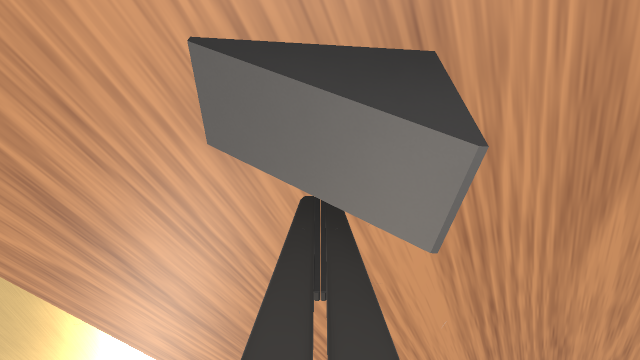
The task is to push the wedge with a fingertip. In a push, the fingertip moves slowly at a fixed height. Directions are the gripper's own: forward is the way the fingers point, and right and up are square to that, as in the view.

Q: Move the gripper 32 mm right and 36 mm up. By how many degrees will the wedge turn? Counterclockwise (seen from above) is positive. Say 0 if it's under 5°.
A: 30

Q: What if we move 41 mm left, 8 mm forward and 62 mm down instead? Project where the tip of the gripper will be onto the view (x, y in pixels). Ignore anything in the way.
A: [239, 272]
